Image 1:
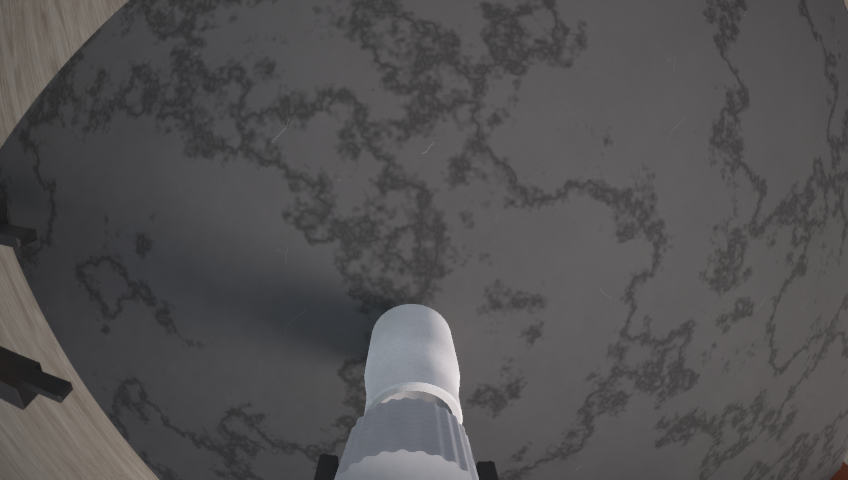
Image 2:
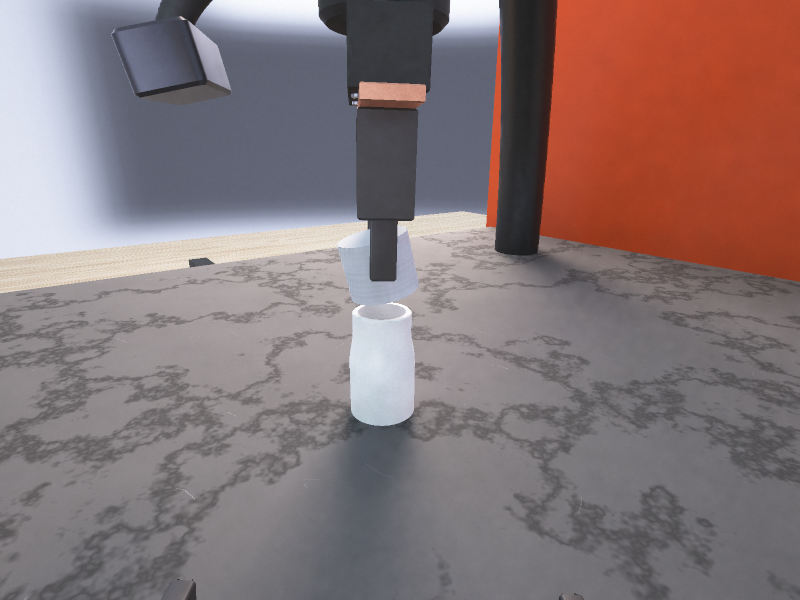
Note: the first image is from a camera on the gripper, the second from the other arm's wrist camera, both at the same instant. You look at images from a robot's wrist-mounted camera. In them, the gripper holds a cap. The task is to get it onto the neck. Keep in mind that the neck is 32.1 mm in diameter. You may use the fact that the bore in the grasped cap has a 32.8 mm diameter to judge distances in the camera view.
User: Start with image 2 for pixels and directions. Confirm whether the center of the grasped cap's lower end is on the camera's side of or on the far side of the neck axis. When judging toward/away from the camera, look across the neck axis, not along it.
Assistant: Camera's side
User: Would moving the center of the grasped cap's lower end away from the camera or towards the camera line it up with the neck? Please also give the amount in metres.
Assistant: 0.0014 m away
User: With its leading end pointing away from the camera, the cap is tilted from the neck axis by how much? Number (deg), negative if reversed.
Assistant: 3
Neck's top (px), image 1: (413, 423)
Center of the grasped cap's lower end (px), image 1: (408, 451)
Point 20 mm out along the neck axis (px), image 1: (414, 465)
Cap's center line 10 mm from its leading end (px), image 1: (407, 468)
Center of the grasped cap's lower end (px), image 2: (385, 291)
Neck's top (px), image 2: (381, 311)
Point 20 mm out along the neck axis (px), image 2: (381, 275)
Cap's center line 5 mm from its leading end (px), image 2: (383, 282)
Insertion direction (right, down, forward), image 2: [-0.01, 0.95, 0.32]
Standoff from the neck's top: 0.0118 m
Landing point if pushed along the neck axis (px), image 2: (385, 311)
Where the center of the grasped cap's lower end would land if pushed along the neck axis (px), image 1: (408, 427)
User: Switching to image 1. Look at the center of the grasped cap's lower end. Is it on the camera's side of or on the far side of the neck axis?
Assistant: Far side
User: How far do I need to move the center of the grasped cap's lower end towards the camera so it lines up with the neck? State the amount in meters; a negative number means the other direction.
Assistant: 0.0017
